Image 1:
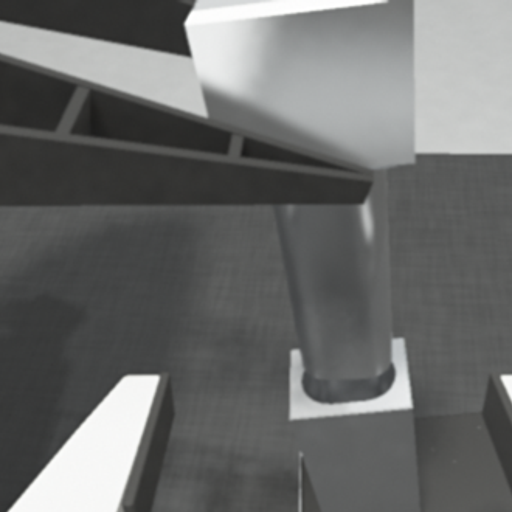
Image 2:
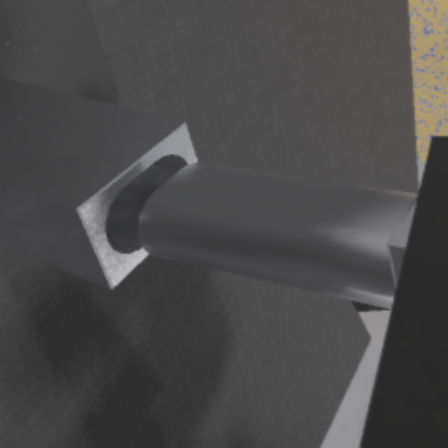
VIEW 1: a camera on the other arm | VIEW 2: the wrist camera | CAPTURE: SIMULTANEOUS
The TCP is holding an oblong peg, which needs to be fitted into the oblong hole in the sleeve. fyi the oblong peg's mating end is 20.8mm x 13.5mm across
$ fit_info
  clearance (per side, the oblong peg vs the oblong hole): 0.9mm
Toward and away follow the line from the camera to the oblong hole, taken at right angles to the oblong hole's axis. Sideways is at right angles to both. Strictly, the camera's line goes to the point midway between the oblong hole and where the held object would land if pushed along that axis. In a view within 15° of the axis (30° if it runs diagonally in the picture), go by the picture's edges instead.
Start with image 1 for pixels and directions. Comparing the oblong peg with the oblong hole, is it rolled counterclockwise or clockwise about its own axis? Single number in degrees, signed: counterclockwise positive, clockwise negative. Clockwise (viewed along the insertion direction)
-3
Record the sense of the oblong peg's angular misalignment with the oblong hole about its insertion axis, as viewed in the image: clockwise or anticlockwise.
clockwise
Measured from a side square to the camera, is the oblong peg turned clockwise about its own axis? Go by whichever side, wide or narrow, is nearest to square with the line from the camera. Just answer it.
Yes
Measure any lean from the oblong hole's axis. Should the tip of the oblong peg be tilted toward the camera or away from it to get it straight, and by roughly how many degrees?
Away from the camera, 5°
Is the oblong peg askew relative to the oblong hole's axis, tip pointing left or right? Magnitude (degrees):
3° left
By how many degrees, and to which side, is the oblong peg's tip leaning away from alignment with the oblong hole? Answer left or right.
3 degrees, left
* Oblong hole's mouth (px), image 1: (348, 376)
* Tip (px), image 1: (346, 357)
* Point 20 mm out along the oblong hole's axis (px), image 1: (336, 320)
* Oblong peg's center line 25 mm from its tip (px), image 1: (337, 270)
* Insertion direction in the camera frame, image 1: [0.18, 0.60, 0.78]
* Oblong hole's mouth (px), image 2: (151, 202)
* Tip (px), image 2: (178, 207)
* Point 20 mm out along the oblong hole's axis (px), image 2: (230, 227)
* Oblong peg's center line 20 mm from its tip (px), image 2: (261, 222)
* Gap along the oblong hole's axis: 7 mm
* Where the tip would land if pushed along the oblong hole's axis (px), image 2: (152, 199)
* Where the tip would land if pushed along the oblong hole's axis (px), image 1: (350, 375)
